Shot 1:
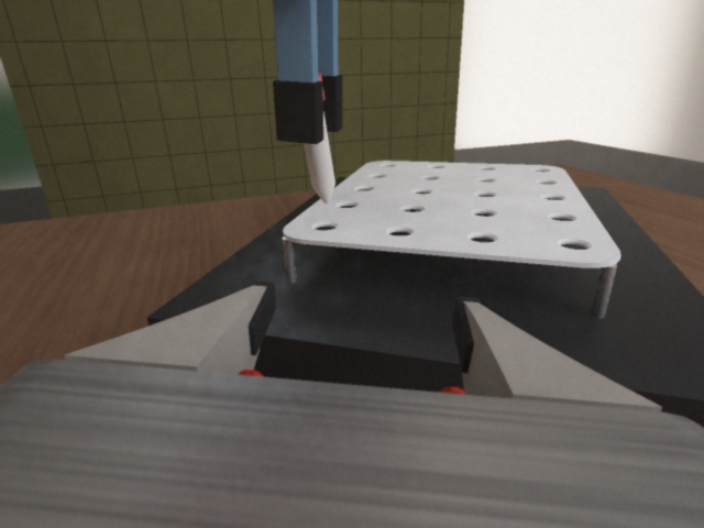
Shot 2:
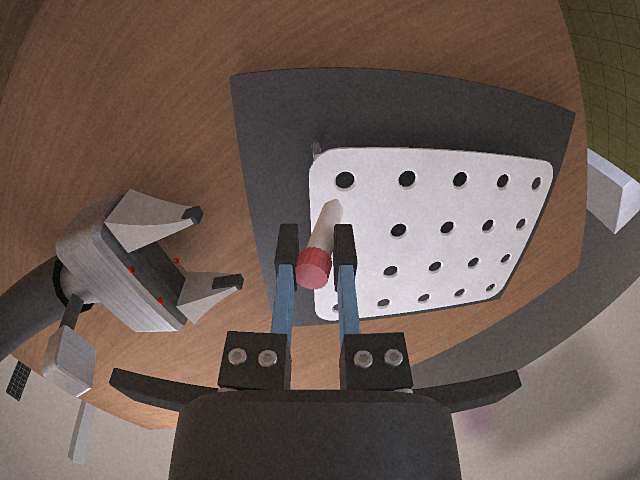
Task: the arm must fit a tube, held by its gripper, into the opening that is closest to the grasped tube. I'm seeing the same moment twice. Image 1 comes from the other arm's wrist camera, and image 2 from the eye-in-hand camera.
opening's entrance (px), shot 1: (325, 225)
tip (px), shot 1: (326, 202)
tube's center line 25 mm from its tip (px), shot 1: (317, 151)
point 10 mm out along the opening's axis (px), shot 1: (323, 206)
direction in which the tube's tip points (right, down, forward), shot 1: [0.12, 0.76, 0.64]
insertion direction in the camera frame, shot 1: [0.03, 0.91, 0.41]
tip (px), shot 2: (336, 200)
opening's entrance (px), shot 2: (345, 181)
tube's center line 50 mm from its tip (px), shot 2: (313, 266)
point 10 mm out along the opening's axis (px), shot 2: (348, 189)
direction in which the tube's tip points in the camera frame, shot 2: [0.21, -0.61, 0.77]
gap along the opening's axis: 14.1 mm
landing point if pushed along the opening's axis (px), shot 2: (332, 188)
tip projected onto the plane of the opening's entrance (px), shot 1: (328, 231)
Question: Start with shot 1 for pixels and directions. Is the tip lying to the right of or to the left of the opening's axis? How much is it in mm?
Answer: right, 1.5 mm
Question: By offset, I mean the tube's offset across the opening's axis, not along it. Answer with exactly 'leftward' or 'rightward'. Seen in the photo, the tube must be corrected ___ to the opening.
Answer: leftward
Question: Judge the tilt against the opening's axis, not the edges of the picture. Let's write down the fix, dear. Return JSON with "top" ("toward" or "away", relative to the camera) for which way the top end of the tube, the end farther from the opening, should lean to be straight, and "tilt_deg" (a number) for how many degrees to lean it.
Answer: {"top": "away", "tilt_deg": 16}
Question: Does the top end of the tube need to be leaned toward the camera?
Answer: No
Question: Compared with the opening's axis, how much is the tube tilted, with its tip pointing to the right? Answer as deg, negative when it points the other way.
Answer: 6
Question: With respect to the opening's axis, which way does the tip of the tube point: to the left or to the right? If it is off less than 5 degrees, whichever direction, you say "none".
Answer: right
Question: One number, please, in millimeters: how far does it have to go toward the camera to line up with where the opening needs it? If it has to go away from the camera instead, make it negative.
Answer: -8.0 mm
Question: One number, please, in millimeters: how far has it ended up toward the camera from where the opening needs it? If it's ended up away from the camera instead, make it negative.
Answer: +8.0 mm
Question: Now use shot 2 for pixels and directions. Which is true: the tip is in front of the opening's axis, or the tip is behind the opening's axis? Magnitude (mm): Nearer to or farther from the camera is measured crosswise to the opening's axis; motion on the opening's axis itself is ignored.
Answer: behind, 2.0 mm
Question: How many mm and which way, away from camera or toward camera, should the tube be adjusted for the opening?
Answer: 2.0 mm toward the camera.
